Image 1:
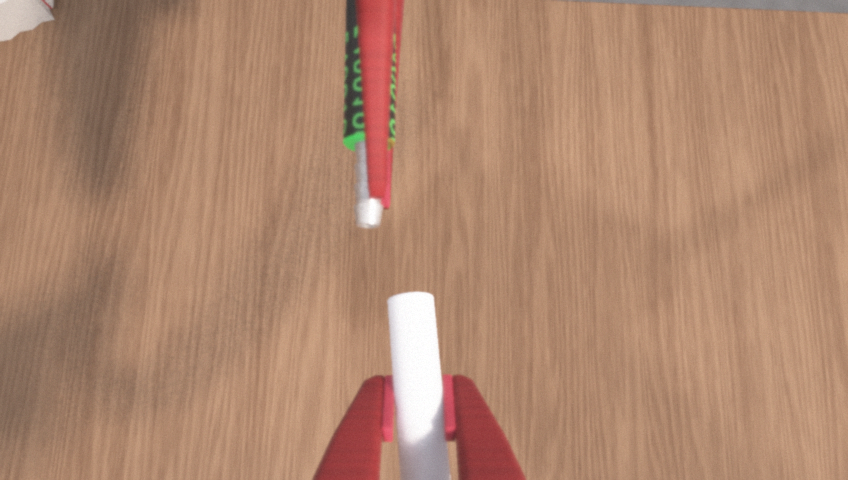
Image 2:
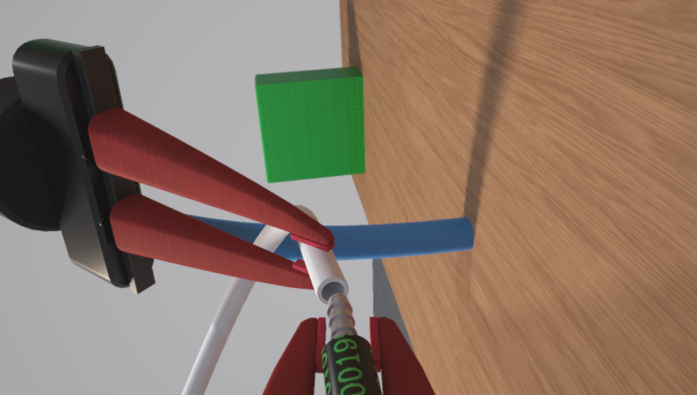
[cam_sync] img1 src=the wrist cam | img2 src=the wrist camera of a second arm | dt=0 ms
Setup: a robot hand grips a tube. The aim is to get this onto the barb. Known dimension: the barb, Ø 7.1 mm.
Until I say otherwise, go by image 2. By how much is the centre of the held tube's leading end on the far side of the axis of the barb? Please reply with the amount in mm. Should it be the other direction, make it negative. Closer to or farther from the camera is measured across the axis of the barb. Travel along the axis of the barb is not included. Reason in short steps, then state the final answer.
Image 2: leading end at (332, 291), barb at (338, 301)
Image 1: leading end at (410, 297), barb at (368, 225)
Let g be the gap along the axis, d the offset away from image 2's camera, and s the offset to the right in image 2
s ≈ -1.1 mm
In image 2 it looks 3.1 mm out along the axis: 0.63 g - 0.78 d = 3.1
In image 1 it looks 16.3 mm out along the axis: 0.97 g + 0.01 d + 0.22 s = 16.3
Solving: g = 17.0 mm, d = 9.7 mm
So: 9.7

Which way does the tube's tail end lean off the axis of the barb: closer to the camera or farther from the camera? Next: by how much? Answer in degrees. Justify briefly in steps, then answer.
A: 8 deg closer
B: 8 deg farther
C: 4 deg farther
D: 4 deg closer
Leading end at (332, 291)
20 mm back along its center line: (320, 261)
If it were straight, that would be at (327, 256)
The difference has a component of 3.2 px farther from the camera
At about 2.36 px/mm, that's 3.2 / 2.36 = 1.4 mm
Its tail end leans asin(1.4 / 20) = 4° that way, so its leading end points closer to the camera
So: C

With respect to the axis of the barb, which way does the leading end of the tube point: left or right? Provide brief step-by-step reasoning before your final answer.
Leading end at (332, 291)
20 mm back along its center line: (320, 261)
If it were straight, that would be at (327, 256)
The difference has a component of 7.5 px left
At about 2.85 px/mm, that's 7.5 / 2.85 = 2.6 mm
Its tail end leans asin(2.6 / 20) = 7° that way, so its leading end points right
So: right
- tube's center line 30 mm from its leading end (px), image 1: (421, 433)
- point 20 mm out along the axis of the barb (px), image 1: (367, 311)
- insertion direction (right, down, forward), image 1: [-0.01, -0.98, 0.20]
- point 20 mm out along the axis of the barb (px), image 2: (331, 260)
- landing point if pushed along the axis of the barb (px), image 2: (338, 328)
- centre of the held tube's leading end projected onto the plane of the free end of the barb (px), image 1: (410, 225)

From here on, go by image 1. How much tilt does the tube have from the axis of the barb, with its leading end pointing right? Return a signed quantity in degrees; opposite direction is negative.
-4

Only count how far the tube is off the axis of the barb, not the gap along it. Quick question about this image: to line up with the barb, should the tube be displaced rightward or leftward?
It should be displaced leftward.

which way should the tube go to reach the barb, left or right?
left
